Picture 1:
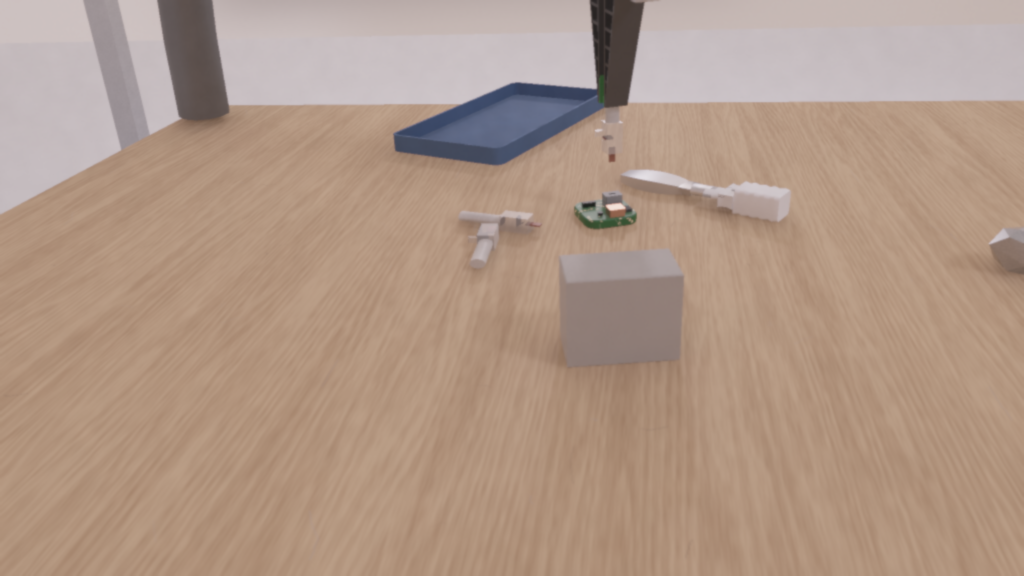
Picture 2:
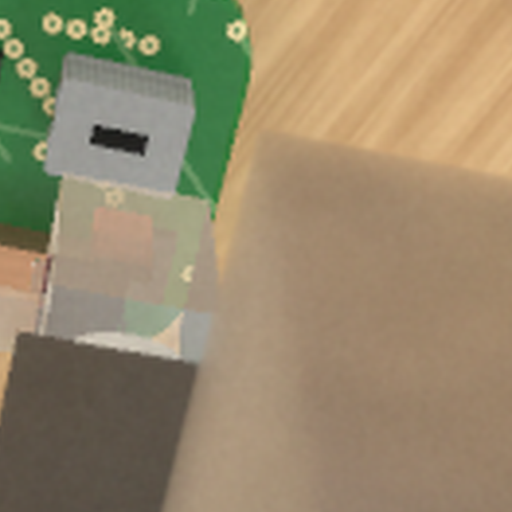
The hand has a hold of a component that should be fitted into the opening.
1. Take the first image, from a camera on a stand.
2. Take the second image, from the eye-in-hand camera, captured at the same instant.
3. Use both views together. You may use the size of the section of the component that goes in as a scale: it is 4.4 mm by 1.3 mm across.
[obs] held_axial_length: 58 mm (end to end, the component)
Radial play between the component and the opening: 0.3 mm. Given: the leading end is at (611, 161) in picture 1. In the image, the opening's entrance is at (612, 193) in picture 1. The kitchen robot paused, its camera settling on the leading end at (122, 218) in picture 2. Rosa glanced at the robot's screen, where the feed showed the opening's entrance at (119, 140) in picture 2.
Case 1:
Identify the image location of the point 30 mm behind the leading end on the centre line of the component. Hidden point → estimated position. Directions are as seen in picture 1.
(612, 117)
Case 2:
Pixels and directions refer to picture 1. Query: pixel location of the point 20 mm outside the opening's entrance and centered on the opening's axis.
(612, 165)
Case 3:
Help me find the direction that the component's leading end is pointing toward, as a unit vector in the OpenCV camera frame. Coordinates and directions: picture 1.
[0.04, 0.90, 0.44]
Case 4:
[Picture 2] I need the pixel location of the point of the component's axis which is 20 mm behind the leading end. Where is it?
(122, 329)
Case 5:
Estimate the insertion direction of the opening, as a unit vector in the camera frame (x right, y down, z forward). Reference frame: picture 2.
[-0.01, -0.51, 0.86]
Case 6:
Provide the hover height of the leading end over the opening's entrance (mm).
22 mm
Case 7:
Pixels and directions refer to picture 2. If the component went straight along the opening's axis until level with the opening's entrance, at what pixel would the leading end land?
(122, 126)
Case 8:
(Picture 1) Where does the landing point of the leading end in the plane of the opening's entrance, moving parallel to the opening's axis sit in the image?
(611, 193)
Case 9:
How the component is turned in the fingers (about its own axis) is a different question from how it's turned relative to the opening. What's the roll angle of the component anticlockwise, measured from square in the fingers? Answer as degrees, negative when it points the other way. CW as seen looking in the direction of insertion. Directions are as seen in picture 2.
0
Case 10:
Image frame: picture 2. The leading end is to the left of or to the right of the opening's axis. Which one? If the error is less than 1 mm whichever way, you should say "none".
none
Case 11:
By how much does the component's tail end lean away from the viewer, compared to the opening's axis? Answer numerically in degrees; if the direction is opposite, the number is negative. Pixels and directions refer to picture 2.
0
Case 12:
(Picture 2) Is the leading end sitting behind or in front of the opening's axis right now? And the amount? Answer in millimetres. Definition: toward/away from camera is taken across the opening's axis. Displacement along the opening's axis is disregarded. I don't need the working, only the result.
In front, 1 mm
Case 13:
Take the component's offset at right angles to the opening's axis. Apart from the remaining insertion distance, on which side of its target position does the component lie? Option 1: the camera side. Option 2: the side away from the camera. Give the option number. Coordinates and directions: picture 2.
1
